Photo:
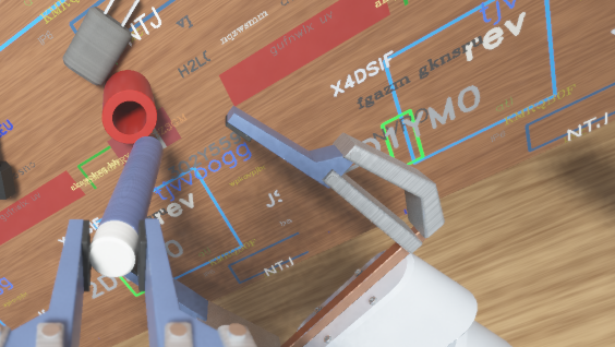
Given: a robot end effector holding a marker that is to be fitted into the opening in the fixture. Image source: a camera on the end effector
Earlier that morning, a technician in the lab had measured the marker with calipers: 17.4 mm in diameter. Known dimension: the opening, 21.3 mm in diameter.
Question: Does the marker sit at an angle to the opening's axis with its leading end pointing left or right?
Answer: Right
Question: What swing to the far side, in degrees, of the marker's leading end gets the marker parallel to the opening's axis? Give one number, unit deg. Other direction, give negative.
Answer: -5
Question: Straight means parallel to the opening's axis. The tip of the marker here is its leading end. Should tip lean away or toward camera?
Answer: toward
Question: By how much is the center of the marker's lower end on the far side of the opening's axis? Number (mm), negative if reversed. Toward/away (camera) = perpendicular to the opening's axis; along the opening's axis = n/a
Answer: 10
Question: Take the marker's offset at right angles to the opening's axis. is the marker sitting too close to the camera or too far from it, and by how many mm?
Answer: too far from the camera, 10 mm
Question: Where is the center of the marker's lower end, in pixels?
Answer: x=153, y=134
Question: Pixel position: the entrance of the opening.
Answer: x=129, y=118
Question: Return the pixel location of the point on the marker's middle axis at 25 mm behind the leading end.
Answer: x=148, y=149
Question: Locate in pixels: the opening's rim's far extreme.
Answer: x=132, y=134
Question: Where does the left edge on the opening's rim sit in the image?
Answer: x=112, y=120
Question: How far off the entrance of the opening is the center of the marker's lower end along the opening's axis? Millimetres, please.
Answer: 6 mm
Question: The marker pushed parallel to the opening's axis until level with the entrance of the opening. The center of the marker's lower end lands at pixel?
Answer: x=152, y=130
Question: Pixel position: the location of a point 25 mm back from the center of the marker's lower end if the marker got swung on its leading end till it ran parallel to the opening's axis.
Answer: x=156, y=151
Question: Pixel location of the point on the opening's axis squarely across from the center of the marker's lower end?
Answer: x=129, y=121
